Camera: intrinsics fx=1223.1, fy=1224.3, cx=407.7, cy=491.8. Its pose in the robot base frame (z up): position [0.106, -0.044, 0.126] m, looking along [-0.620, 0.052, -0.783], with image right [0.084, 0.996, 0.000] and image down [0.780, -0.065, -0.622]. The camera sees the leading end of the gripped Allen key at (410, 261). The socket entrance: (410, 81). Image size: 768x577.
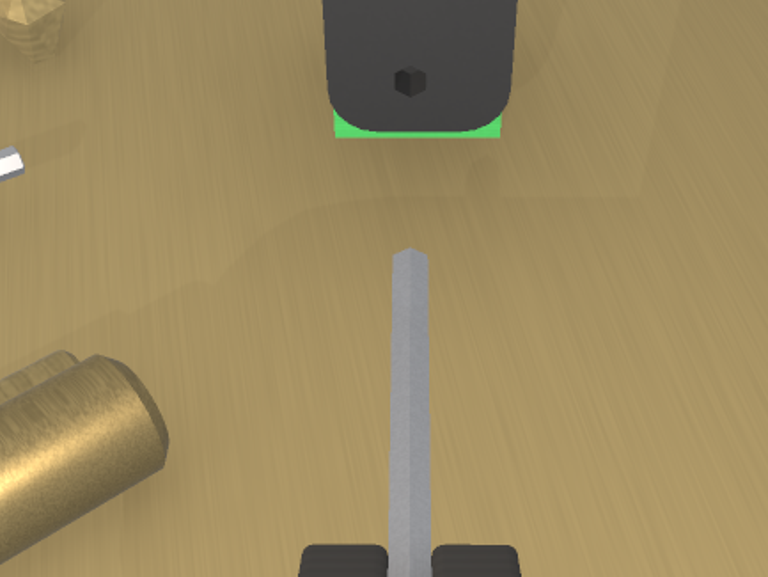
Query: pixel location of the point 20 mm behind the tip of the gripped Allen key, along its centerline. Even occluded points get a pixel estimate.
(410, 381)
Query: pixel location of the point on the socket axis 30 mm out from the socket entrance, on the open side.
(410, 218)
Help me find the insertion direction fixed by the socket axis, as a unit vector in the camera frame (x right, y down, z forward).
[0.00, -0.78, 0.62]
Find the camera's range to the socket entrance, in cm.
18.2 cm
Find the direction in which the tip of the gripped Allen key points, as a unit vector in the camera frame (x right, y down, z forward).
[0.00, -0.79, 0.62]
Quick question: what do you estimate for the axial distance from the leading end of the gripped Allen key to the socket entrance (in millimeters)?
38
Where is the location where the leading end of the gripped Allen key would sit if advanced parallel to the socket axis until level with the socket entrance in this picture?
(410, 81)
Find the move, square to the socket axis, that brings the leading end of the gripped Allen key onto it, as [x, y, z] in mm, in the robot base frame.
[0.0, 0.0, 0.0]
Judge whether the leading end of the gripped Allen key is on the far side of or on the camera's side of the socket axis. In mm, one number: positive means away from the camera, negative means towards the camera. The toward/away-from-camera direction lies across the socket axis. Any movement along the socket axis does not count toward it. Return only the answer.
0
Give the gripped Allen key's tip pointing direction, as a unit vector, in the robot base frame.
[-1.00, 0.09, 0.01]
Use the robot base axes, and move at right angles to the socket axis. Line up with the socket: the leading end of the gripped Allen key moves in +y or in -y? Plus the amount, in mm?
0 mm
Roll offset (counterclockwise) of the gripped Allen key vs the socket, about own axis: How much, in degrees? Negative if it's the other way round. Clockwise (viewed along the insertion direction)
0
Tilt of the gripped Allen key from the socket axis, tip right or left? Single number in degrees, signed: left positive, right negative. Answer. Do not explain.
0
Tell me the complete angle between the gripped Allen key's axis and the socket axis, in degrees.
0
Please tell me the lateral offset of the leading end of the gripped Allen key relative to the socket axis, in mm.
0
